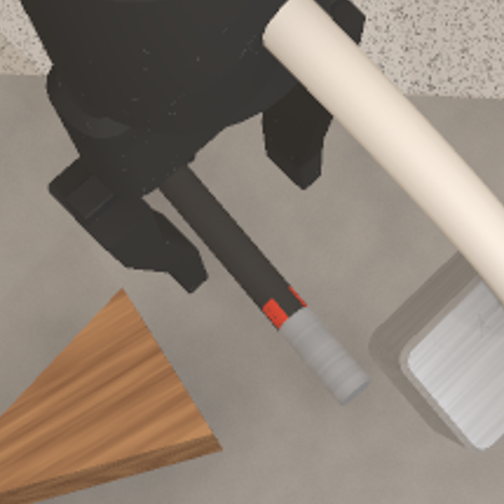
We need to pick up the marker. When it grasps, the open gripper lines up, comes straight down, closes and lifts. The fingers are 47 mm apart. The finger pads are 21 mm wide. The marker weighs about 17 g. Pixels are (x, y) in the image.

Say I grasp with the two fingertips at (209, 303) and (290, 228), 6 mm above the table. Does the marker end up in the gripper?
Yes.
